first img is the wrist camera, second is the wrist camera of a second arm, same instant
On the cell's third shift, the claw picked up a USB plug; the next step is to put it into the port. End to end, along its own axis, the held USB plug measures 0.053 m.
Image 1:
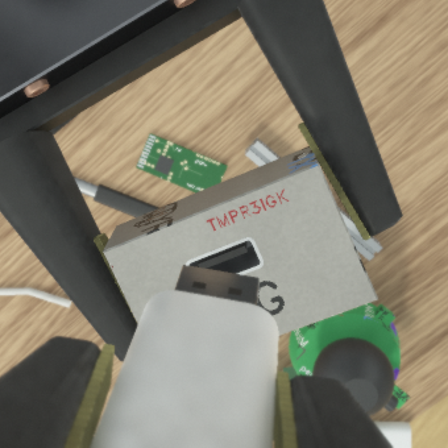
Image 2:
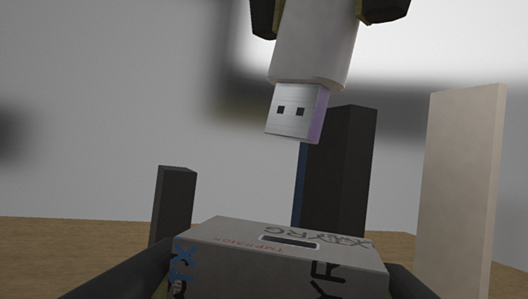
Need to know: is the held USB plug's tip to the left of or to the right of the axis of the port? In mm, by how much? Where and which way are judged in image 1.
left, 0.6 mm
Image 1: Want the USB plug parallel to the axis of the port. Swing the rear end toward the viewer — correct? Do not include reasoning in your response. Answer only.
yes
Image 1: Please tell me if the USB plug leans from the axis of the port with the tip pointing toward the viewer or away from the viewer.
toward
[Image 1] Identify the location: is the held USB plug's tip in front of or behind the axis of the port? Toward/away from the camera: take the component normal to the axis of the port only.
in front
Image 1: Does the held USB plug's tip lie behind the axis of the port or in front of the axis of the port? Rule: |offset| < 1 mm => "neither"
in front
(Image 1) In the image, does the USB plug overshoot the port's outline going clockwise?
Yes.
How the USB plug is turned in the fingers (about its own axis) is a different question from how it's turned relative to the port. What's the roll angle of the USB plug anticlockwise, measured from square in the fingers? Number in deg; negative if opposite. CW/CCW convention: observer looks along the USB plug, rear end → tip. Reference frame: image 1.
0
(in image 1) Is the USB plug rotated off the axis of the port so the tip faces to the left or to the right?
right
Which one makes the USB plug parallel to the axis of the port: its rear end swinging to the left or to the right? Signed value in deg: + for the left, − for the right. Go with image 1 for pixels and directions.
-4
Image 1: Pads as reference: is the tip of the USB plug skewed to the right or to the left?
right
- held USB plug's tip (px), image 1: (219, 283)
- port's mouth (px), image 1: (224, 264)
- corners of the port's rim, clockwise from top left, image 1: (187, 263), (250, 239), (261, 264), (199, 288)
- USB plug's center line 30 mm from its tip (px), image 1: (192, 407)
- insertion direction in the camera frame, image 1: [0.13, -0.16, 0.98]
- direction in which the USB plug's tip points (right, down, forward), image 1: [0.20, -0.27, 0.94]
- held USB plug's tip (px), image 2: (289, 138)
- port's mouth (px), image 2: (289, 241)
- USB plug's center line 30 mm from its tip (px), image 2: (321, 8)
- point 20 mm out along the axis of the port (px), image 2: (299, 155)
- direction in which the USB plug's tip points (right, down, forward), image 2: [-0.24, 0.97, -0.07]
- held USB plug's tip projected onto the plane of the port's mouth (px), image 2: (277, 246)
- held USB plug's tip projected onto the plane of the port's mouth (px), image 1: (222, 235)
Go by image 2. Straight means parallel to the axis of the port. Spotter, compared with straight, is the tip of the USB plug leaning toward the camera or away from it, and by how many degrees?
Toward the camera, 3°
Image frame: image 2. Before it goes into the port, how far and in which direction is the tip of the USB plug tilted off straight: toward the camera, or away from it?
3° toward the camera
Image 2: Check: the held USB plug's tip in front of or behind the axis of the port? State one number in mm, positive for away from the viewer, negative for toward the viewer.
-5.0
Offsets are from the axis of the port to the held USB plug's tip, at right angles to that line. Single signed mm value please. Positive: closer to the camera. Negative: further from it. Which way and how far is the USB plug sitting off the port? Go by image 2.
5.0
